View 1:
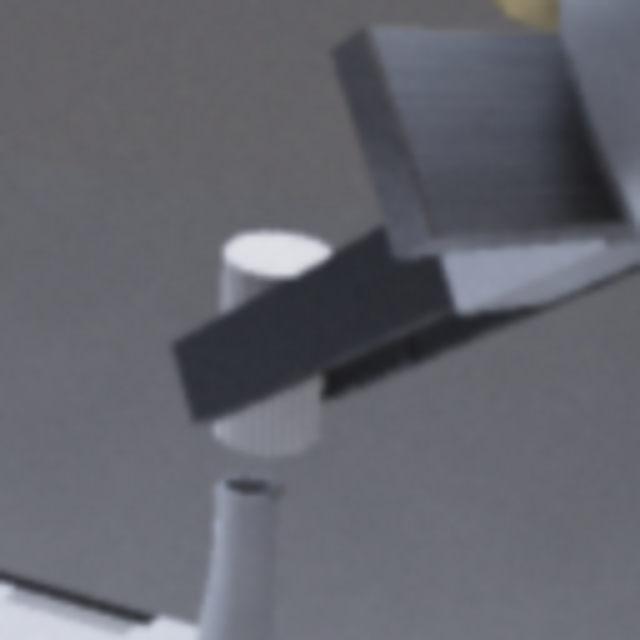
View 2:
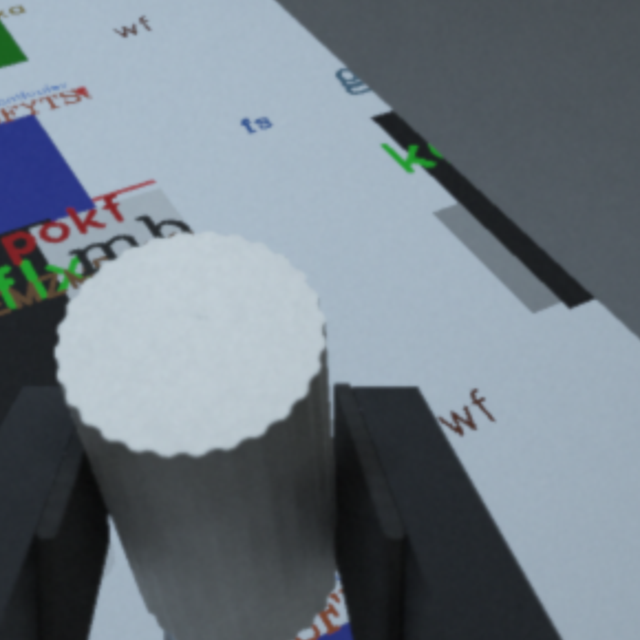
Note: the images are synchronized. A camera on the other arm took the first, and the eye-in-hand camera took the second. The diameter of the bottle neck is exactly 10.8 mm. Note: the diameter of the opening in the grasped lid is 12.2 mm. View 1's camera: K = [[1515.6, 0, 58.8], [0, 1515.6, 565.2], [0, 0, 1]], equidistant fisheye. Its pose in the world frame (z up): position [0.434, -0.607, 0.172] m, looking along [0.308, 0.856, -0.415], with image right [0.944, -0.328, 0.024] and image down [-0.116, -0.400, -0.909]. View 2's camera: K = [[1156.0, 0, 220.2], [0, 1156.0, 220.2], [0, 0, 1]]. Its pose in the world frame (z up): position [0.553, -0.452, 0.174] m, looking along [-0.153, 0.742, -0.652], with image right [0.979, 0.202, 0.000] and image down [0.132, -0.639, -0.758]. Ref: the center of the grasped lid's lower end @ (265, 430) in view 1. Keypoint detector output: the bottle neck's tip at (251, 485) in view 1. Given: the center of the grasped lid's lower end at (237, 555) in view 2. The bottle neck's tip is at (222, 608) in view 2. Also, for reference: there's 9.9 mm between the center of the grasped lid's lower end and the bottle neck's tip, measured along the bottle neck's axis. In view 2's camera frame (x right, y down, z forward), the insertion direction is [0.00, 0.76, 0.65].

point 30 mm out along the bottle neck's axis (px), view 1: (263, 311)
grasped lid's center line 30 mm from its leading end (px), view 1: (279, 261)
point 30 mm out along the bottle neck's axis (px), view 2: (223, 382)
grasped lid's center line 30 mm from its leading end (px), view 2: (191, 347)
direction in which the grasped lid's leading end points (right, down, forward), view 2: [0.11, 0.65, 0.75]
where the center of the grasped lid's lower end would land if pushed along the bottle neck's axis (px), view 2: (236, 620)
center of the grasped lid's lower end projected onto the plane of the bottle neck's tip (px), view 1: (260, 486)

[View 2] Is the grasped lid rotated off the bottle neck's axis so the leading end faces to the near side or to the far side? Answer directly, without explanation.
far side

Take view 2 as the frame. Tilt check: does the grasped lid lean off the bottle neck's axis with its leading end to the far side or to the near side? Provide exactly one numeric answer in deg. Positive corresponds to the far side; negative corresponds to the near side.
8

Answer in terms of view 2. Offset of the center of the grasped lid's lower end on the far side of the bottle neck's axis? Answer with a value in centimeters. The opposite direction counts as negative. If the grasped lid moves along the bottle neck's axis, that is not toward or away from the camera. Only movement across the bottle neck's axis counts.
-0.1

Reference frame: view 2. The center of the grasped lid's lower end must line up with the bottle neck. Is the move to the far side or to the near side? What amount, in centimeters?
far side, 0.1 cm

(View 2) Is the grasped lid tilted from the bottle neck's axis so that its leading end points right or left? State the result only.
right

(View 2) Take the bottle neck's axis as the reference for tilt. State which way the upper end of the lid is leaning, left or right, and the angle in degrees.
Left, 6 degrees

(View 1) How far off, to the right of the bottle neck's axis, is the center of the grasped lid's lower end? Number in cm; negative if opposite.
0.2

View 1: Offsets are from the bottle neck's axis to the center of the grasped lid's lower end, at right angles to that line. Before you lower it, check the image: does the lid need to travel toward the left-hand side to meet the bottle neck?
Yes
